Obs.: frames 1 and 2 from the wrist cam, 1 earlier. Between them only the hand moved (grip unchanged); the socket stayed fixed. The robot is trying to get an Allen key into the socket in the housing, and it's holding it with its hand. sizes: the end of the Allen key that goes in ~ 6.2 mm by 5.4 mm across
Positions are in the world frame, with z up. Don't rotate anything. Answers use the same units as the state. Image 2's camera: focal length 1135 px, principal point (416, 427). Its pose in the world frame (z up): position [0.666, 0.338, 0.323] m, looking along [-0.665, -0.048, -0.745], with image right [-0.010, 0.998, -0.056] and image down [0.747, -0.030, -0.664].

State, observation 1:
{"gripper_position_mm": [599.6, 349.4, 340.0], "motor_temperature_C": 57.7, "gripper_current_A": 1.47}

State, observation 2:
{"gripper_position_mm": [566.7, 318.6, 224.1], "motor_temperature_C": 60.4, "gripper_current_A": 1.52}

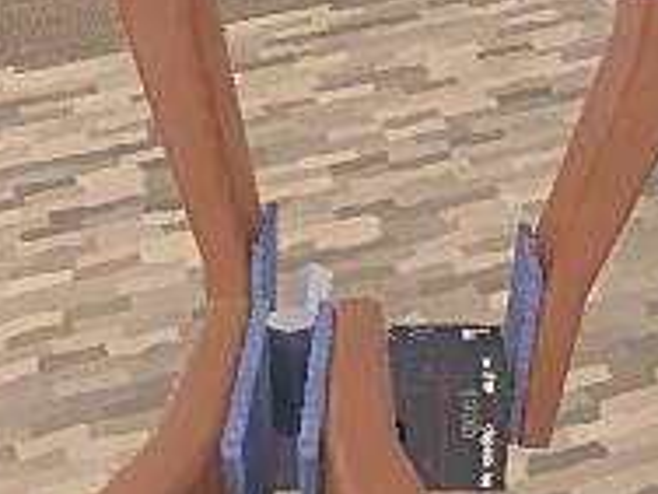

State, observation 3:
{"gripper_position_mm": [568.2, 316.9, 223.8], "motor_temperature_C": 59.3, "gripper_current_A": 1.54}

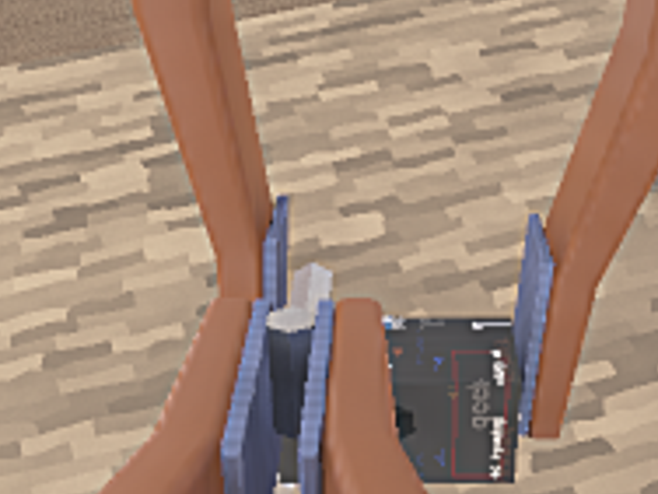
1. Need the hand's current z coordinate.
223.8 mm
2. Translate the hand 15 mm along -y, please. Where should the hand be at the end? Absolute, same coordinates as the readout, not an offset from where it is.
[568.2, 301.9, 223.8]
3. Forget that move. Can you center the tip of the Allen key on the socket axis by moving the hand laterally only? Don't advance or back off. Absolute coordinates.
[574.9, 327.2, 196.4]
